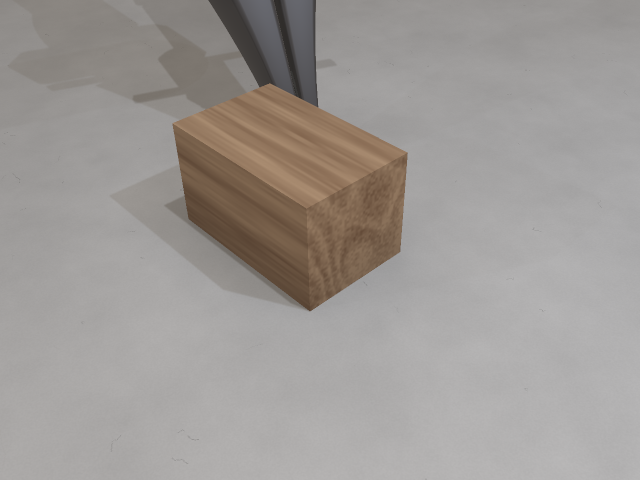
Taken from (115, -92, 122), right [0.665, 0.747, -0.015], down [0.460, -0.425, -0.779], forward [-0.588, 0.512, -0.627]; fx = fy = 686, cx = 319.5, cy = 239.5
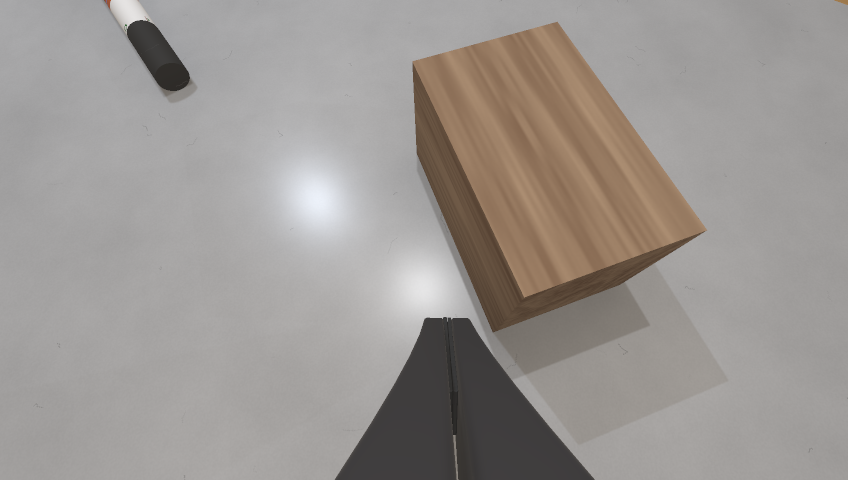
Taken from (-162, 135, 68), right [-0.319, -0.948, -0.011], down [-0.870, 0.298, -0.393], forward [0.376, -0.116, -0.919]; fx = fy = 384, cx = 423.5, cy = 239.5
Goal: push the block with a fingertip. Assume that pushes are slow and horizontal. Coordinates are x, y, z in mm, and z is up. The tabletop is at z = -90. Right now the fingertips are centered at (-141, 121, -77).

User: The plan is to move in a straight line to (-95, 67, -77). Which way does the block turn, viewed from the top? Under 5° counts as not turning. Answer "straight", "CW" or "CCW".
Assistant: CCW

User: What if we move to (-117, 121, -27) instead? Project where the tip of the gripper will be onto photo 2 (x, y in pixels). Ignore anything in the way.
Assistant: (424, 220)
